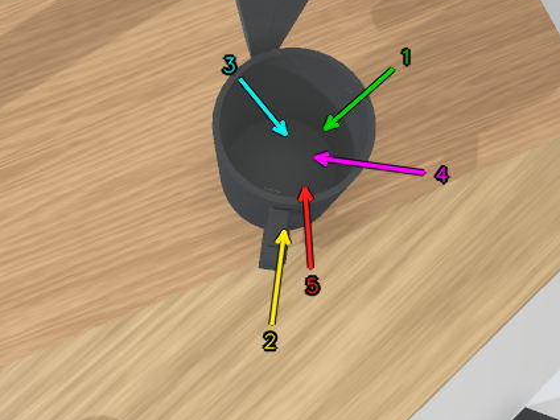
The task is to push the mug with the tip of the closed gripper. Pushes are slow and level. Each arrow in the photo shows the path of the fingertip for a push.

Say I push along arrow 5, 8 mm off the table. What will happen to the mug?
It slides, and turns counterclockwise by about 15° (seen from above).
